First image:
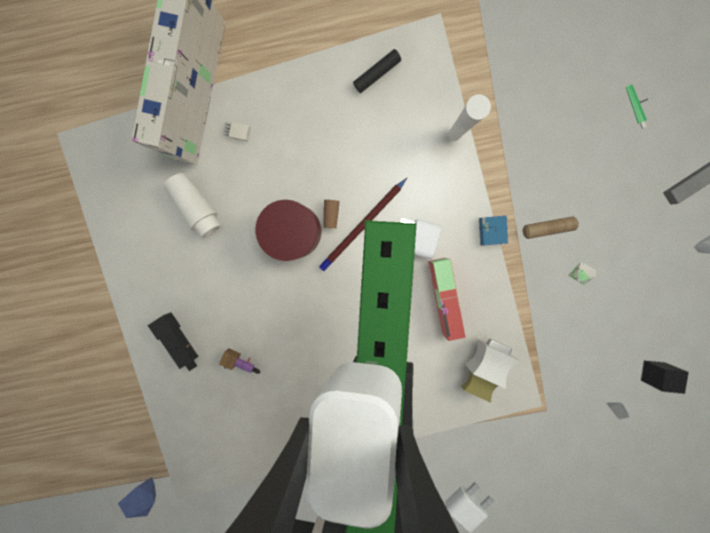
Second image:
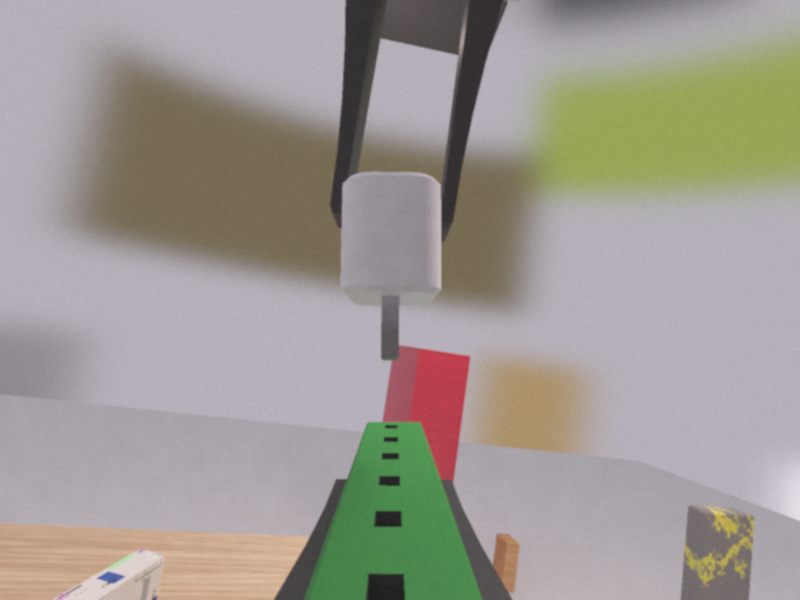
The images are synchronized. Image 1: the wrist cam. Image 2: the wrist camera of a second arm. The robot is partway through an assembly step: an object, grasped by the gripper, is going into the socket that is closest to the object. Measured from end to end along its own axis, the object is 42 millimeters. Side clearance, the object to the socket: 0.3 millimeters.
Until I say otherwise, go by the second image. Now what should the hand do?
It's lined up and straight, so guide it straight in.
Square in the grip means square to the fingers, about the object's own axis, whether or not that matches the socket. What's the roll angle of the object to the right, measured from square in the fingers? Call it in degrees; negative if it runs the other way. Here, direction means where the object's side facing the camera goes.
0
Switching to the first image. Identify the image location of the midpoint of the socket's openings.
[377, 374]
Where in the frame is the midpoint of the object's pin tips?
[369, 398]
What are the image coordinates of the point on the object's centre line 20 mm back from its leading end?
[361, 423]
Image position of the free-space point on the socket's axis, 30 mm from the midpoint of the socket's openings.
[368, 401]
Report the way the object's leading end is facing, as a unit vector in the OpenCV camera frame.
[0.17, -0.07, 0.98]
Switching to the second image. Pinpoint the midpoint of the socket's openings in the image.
[389, 467]
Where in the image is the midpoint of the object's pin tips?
[390, 358]
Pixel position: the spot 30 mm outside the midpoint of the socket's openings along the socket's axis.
[390, 345]
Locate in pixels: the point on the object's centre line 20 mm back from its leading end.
[391, 281]
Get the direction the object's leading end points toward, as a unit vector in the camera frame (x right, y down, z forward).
[-0.01, 0.99, -0.10]
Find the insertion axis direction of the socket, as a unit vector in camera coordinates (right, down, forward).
[0.00, 0.99, -0.10]
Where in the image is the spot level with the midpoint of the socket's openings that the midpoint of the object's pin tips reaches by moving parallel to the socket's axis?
[389, 467]
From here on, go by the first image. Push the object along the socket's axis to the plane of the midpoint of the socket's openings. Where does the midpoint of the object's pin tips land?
[377, 374]
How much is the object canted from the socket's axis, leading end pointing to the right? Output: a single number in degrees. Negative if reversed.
0
